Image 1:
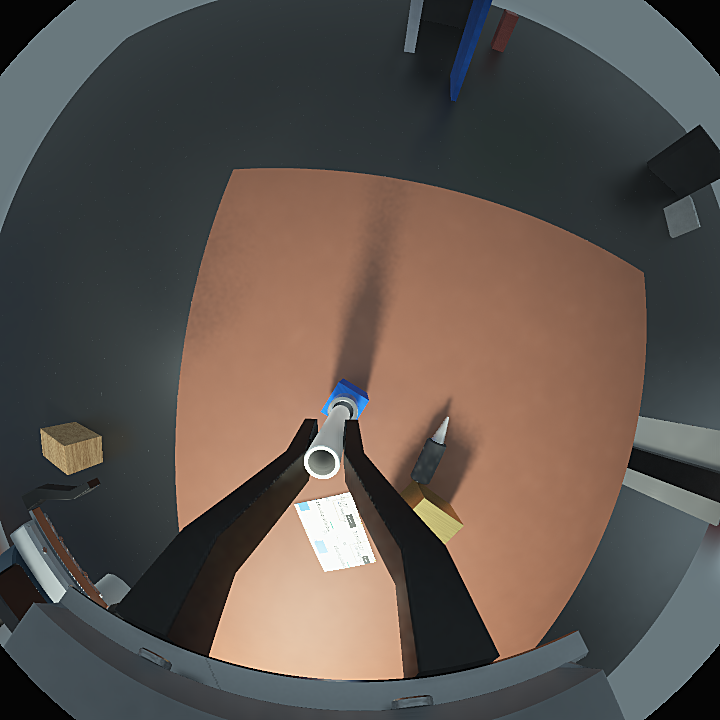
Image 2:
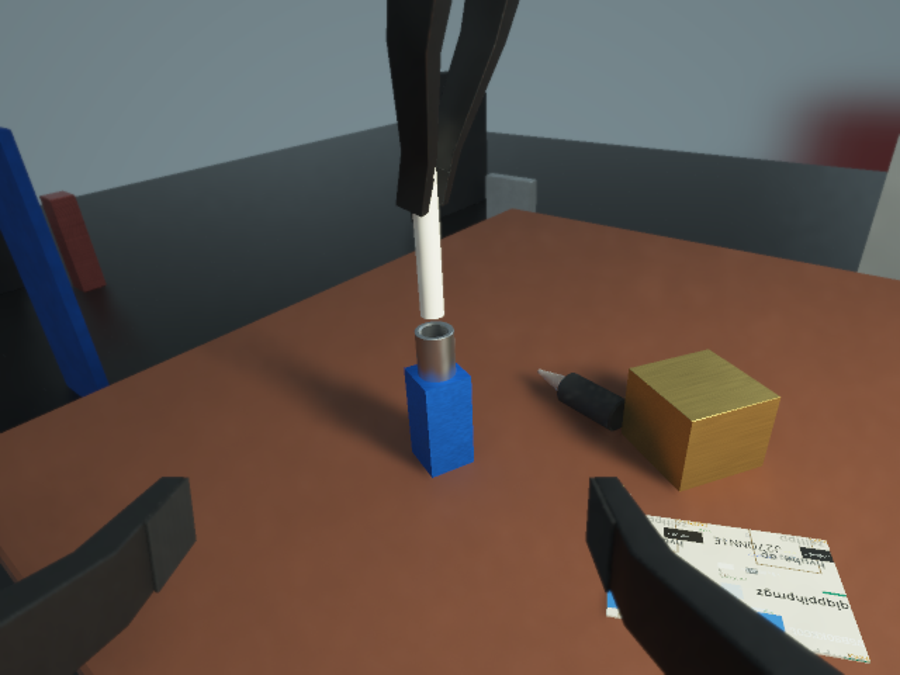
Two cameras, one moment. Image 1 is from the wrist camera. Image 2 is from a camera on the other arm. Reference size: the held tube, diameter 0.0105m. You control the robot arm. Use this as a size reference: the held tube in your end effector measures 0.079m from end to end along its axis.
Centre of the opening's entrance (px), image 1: (342, 411)
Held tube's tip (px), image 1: (340, 414)
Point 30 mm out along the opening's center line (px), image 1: (338, 422)
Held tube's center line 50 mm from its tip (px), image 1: (331, 437)
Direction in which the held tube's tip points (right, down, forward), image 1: [0.00, 0.01, 1.00]
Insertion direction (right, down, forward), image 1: [0.00, 0.01, 1.00]
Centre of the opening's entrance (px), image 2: (434, 329)
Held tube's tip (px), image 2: (432, 314)
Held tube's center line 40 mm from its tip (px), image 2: (426, 225)
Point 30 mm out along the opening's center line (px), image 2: (430, 267)
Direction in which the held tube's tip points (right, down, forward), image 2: [0.04, 0.87, 0.49]
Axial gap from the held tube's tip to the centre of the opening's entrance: 8.2 mm
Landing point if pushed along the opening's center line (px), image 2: (433, 330)
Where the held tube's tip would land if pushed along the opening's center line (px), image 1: (341, 412)
